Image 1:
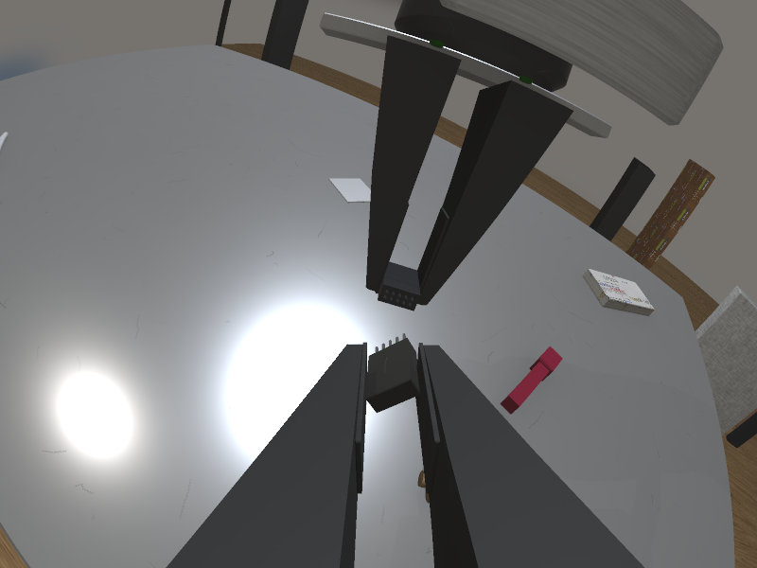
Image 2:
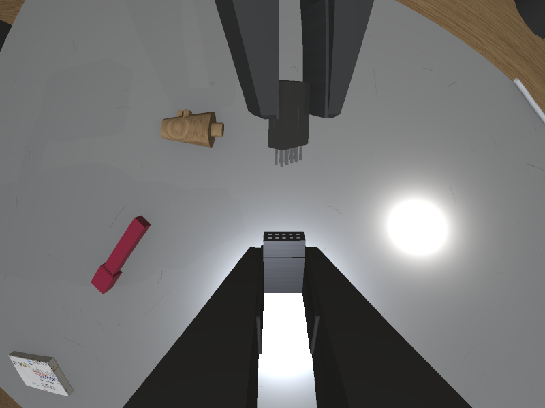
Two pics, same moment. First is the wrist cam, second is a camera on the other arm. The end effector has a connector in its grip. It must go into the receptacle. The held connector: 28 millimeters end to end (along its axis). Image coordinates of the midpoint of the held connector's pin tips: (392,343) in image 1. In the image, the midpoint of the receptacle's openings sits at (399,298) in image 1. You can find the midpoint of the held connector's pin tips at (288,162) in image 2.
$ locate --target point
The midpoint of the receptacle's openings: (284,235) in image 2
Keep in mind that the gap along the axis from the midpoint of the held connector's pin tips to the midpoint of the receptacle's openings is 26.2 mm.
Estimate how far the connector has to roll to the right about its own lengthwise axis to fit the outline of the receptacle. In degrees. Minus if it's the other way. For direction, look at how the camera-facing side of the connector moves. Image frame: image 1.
48

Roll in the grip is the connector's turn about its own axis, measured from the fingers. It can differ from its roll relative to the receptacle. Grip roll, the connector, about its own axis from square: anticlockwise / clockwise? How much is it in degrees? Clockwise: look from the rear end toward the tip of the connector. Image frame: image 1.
Anticlockwise, 31°

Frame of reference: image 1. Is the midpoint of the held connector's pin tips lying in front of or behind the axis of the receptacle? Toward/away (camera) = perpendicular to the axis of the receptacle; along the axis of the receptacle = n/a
Behind

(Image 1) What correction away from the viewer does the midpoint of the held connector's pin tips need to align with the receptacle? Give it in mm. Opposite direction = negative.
-3.0

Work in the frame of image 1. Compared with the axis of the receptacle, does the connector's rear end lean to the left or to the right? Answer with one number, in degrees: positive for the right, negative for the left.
1

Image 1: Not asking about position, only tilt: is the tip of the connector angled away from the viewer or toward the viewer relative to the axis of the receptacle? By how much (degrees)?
Away, 4°
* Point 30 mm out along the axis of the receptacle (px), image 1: (399,343)
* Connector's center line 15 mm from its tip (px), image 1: (392,370)
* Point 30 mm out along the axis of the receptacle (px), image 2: (285,153)
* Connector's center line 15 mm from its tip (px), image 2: (289,118)
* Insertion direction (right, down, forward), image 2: [0.00, 0.94, 0.34]
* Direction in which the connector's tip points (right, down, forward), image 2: [-0.01, 0.91, 0.41]
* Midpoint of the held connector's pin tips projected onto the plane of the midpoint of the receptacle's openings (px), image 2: (287,231)
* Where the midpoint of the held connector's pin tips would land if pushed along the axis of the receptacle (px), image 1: (392,304)

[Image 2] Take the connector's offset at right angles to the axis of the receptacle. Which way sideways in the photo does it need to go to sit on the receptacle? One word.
left

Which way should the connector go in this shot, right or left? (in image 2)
It should go left.
